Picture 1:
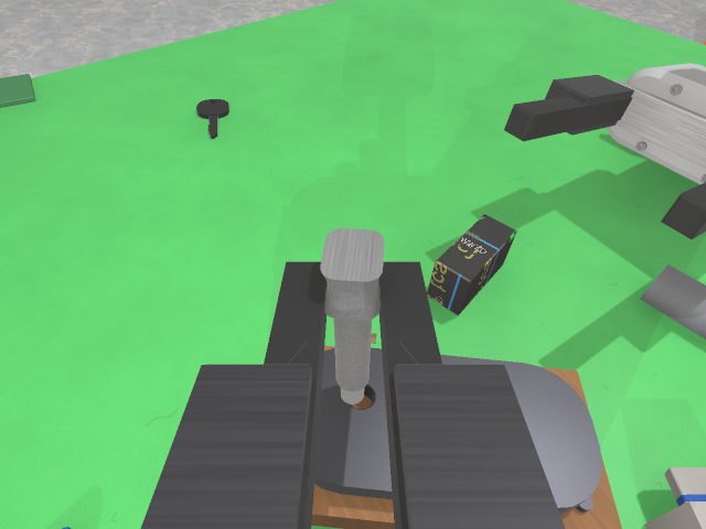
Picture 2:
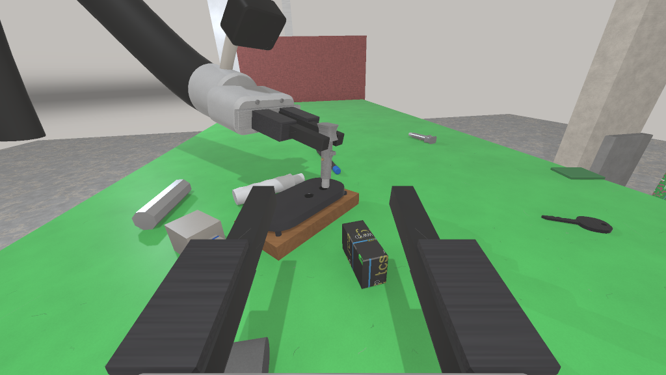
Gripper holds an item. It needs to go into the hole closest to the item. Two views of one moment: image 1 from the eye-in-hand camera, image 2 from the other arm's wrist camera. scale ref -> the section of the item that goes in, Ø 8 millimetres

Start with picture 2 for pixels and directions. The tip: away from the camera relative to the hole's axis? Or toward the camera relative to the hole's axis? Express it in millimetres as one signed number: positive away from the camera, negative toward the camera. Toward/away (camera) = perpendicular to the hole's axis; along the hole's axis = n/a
2.2
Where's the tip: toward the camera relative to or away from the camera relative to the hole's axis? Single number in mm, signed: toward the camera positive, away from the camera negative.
-2.2
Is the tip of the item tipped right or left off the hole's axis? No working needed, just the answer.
Left
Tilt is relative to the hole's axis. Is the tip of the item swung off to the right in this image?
No.
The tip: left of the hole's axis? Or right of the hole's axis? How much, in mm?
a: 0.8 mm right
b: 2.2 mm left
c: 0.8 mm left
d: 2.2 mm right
d
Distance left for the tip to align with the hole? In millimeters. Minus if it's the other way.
2.2
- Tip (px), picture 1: (352, 394)
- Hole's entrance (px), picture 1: (361, 396)
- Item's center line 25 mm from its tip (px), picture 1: (352, 350)
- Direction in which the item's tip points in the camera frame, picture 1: [0.00, 0.73, 0.69]
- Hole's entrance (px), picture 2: (323, 187)
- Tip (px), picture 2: (325, 186)
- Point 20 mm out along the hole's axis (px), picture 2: (322, 170)
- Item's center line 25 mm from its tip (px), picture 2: (326, 164)
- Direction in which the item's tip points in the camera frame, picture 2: [-0.05, 0.90, 0.43]
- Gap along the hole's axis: 0.4 mm
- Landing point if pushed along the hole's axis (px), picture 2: (325, 186)
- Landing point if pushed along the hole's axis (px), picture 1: (352, 394)
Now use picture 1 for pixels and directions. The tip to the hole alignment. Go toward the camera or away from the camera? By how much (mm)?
0.1 mm toward
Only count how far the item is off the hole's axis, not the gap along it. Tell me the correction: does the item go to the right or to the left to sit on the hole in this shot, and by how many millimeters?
To the right, 3.1 millimeters
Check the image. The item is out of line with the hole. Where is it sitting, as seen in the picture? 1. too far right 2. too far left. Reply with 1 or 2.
2
